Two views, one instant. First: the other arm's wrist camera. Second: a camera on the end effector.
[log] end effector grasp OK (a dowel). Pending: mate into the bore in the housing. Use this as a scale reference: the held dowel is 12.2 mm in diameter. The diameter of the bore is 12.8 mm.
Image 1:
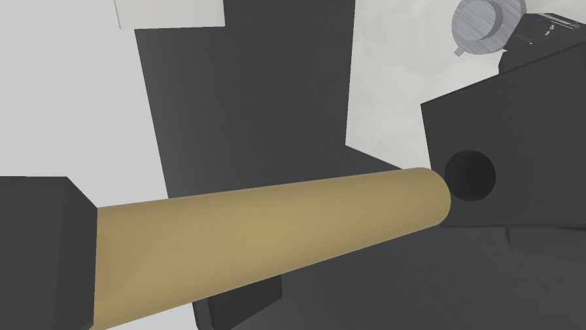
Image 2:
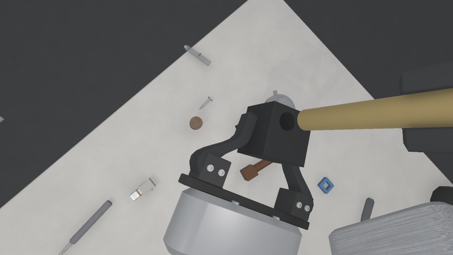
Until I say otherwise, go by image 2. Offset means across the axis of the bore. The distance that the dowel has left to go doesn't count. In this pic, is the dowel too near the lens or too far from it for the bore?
Too near
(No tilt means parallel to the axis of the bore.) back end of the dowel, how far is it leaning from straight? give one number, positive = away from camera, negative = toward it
-3.8°
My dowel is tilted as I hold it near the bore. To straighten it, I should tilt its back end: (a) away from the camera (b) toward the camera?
a
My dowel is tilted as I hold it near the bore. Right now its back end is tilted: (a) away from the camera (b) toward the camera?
b
